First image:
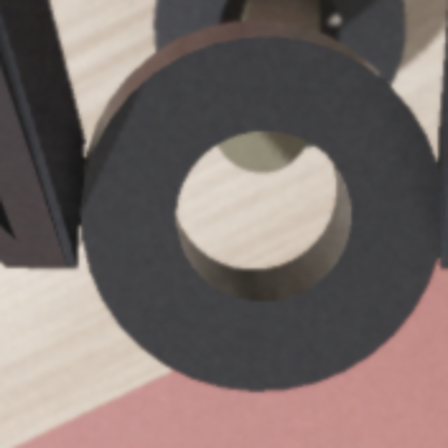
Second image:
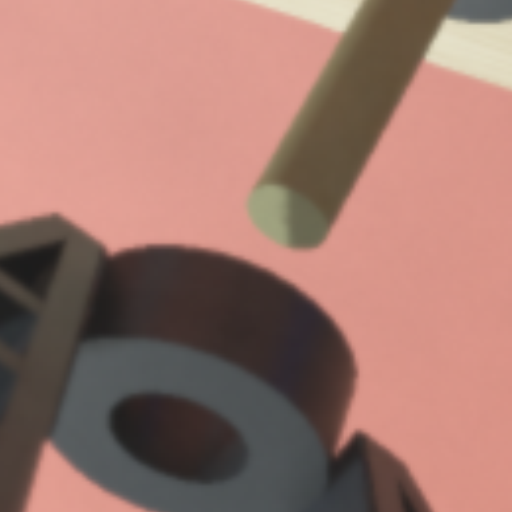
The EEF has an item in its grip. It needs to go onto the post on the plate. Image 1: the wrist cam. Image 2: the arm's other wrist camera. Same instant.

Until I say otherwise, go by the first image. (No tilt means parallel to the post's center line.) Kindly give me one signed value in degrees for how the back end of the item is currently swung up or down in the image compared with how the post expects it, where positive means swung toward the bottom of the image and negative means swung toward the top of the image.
-4°
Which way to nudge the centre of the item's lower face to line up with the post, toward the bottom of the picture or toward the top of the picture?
up
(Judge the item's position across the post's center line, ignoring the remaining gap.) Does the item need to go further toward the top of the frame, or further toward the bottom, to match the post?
Further toward the top
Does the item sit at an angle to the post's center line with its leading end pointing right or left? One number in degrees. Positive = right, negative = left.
-6
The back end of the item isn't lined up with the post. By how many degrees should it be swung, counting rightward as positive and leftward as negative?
-6°
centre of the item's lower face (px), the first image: [254, 189]
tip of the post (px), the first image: [261, 126]
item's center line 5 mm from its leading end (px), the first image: [260, 204]
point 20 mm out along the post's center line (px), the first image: [247, 201]
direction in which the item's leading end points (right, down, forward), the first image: [-0.11, -0.19, 0.98]
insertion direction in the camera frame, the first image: [0.00, -0.26, 0.97]
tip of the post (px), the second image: [286, 218]
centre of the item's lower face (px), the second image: [213, 344]
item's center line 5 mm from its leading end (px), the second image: [194, 396]
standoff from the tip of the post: 12.6 mm
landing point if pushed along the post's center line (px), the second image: [280, 225]
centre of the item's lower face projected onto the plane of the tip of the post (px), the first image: [263, 143]
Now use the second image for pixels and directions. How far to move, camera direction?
1.2 mm toward the camera.
